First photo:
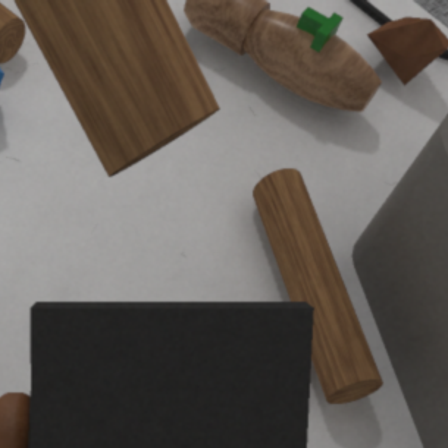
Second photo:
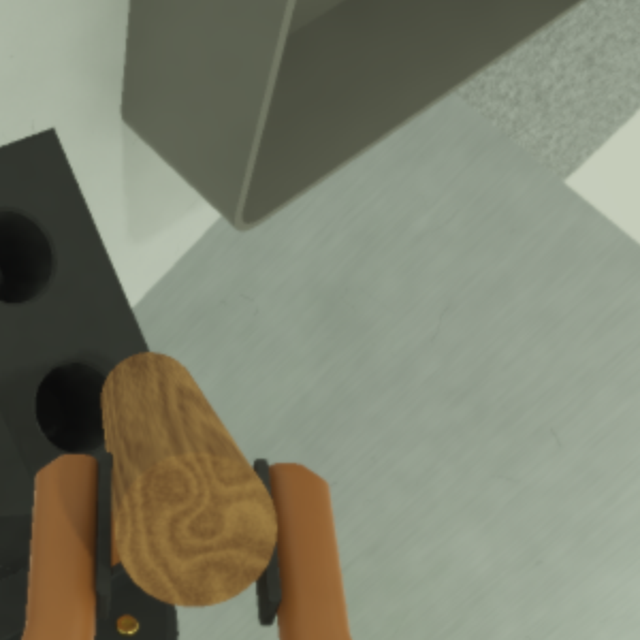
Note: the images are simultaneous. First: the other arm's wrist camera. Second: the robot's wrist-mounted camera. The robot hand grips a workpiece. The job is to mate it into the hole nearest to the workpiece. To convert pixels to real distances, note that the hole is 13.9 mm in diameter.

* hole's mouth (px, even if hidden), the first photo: (138, 304)
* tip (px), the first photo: (163, 143)
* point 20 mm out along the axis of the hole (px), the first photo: (141, 119)
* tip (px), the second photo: (149, 400)
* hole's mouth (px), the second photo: (78, 407)
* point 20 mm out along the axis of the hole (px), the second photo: (141, 390)
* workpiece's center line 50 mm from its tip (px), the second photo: (182, 492)
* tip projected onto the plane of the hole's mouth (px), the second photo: (95, 413)
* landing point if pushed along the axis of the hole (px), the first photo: (160, 304)
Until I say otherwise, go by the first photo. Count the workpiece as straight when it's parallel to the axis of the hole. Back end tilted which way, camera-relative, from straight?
Toward the camera.
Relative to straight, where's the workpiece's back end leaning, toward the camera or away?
It's leaning toward the camera.
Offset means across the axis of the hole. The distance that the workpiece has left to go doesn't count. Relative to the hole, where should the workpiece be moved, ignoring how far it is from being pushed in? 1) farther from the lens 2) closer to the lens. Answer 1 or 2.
1
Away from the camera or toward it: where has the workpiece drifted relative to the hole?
Toward it
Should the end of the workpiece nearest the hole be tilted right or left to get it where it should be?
left
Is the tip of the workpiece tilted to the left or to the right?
The tip is tilted to the right.
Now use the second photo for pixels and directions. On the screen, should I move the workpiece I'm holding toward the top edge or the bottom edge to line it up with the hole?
top
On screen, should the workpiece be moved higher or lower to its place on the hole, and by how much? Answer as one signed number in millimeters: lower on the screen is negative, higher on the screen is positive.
+1.6 mm
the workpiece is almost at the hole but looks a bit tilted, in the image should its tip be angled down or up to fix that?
its tip should be angled down.
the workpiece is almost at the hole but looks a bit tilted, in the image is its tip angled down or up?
its tip is angled up.
